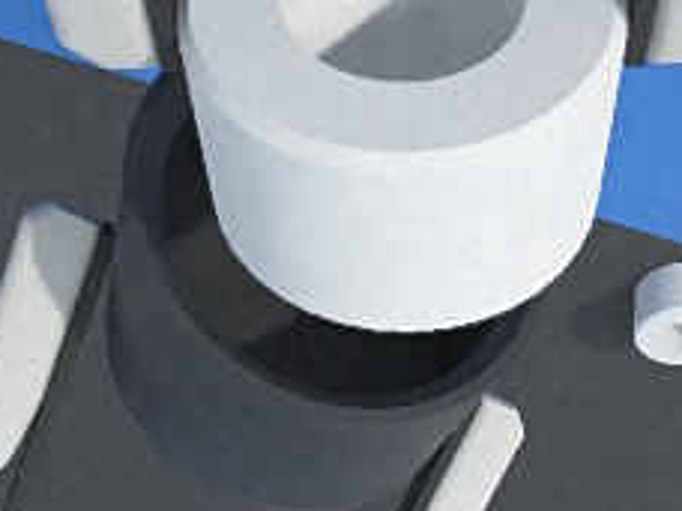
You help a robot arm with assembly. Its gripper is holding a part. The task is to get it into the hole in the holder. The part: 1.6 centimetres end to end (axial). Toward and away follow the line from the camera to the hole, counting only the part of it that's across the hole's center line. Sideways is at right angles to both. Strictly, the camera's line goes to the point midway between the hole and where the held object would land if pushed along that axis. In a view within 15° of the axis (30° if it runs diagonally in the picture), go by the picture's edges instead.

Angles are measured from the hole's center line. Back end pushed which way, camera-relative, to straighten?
Toward the camera.

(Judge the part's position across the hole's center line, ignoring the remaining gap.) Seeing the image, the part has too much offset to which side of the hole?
The right

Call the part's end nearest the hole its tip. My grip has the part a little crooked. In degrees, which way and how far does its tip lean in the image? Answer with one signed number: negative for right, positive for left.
-21°

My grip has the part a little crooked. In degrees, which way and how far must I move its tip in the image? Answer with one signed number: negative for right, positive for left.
21°

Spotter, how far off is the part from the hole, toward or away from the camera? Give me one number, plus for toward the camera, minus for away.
+1.0 mm
